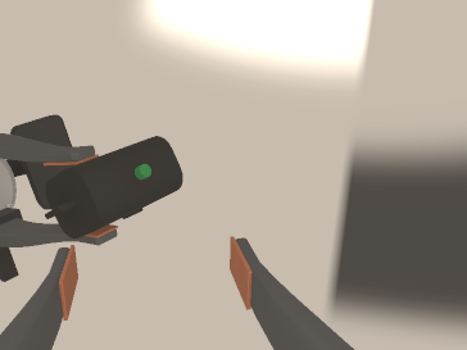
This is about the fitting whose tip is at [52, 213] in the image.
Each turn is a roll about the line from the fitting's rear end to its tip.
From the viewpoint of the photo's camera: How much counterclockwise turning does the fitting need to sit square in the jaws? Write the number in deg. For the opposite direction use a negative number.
-18
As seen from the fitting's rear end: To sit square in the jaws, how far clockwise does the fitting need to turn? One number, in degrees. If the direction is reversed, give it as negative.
-18
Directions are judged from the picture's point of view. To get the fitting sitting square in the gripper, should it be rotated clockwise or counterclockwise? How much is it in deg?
Clockwise, 18 deg
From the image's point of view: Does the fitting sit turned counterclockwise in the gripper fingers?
Yes
